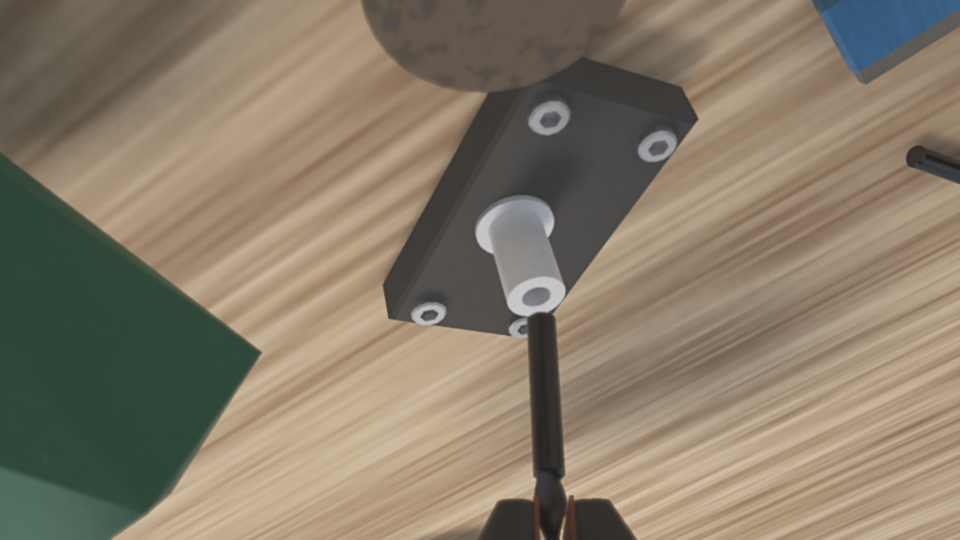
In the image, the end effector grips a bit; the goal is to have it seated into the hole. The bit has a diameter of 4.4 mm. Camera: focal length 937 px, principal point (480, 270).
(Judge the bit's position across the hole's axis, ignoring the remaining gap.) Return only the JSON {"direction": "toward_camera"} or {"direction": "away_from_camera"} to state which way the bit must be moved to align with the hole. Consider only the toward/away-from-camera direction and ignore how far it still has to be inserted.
{"direction": "away_from_camera"}
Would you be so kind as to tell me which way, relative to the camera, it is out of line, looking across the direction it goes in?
Toward the camera
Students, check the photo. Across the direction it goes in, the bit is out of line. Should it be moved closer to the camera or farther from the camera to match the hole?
Farther
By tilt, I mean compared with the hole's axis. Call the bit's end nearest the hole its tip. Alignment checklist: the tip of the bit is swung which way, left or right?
right
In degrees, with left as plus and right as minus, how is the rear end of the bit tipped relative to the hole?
+11.6°
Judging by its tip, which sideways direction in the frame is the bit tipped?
Right
